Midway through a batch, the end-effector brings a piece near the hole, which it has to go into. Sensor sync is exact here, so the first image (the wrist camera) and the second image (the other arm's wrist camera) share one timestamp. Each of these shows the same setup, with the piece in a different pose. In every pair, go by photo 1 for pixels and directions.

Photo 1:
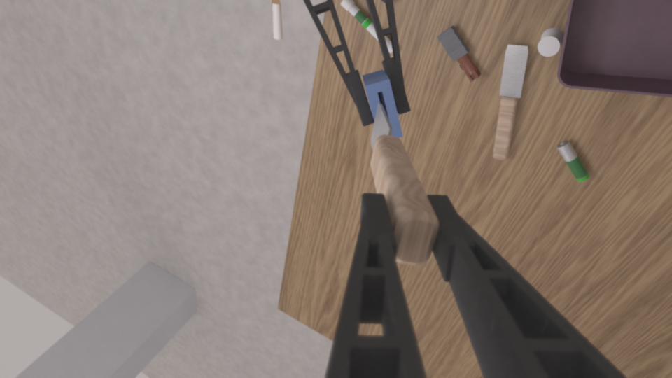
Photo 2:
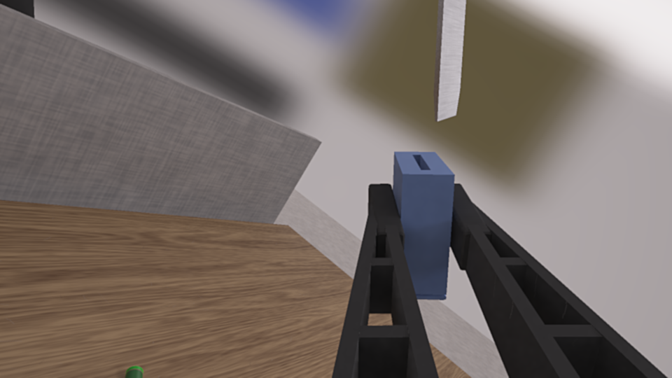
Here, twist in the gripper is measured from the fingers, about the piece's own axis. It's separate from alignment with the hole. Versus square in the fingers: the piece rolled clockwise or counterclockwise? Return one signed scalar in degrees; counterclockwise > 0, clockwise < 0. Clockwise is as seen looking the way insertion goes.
-8
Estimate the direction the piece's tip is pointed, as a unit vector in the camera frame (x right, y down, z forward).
[0.00, -0.38, 0.92]

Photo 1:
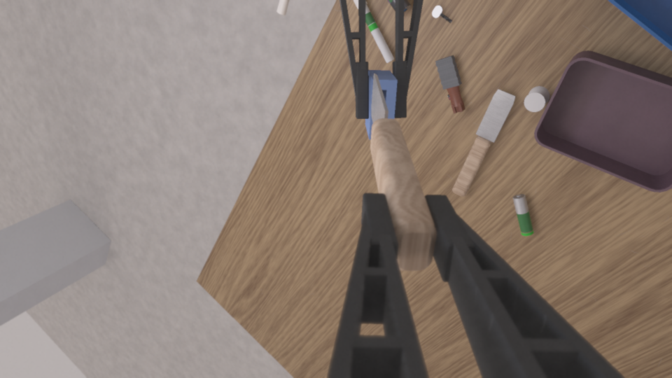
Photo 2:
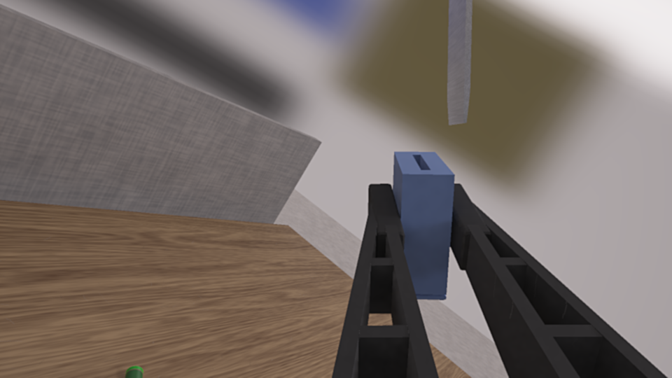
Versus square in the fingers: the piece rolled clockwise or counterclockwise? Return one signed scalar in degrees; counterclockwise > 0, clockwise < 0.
0
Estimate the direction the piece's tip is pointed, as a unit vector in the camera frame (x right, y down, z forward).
[-0.02, -0.51, 0.86]

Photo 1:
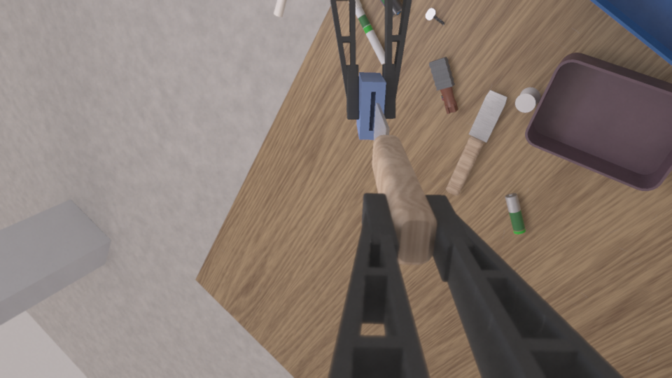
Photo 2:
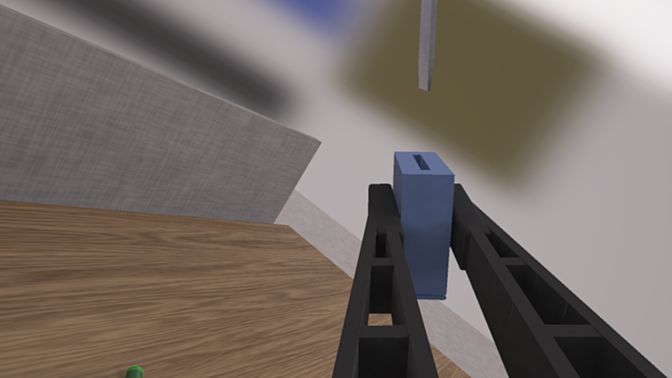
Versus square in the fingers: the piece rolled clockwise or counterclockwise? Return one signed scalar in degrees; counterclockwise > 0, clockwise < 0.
0
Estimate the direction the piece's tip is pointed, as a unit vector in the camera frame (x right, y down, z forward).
[0.00, -0.39, 0.92]

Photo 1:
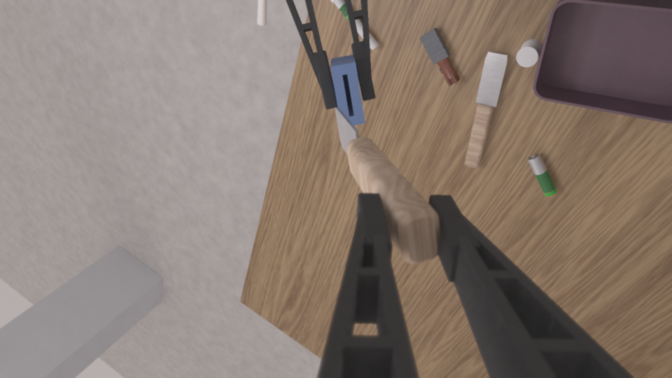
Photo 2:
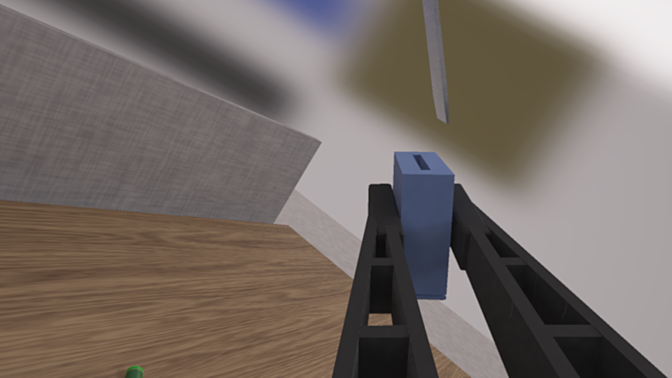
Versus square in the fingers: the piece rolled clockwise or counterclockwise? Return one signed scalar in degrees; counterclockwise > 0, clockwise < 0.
11
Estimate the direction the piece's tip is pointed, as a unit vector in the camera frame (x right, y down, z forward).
[-0.17, -0.36, 0.92]
